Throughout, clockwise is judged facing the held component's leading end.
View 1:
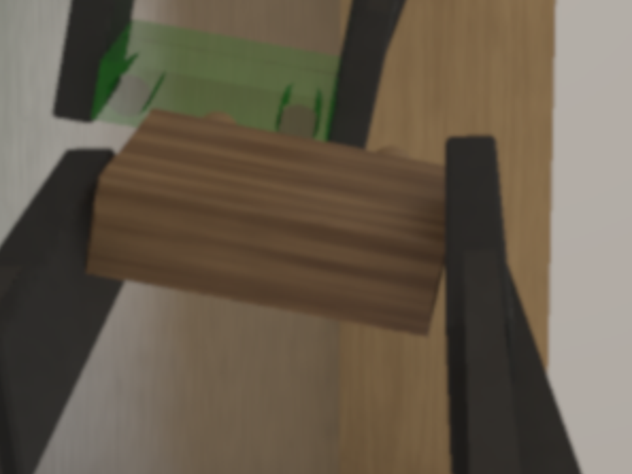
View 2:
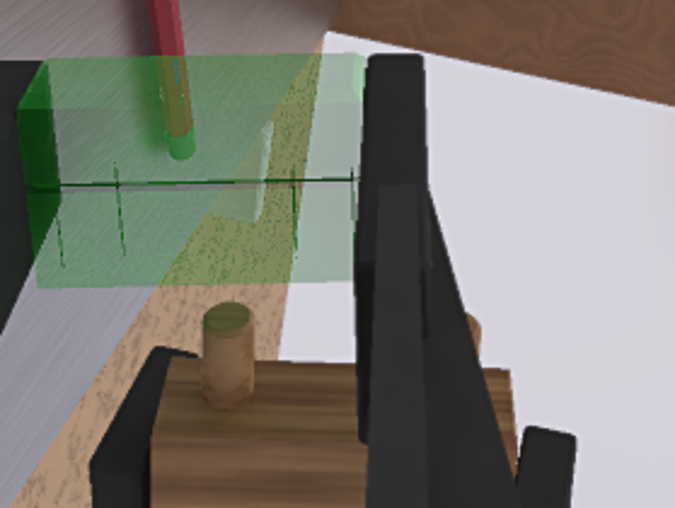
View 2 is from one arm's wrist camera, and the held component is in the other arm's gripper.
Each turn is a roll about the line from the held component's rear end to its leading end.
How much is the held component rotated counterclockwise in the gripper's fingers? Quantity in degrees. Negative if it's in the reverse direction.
+14
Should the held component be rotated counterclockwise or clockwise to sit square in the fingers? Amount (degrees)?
Clockwise, 14 deg
